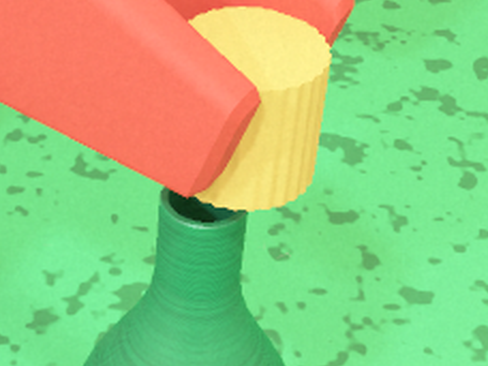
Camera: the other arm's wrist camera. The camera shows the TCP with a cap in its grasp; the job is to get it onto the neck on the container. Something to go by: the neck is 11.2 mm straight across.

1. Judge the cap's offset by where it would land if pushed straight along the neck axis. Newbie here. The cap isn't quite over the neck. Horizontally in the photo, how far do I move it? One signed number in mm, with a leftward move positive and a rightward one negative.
+4.0 mm
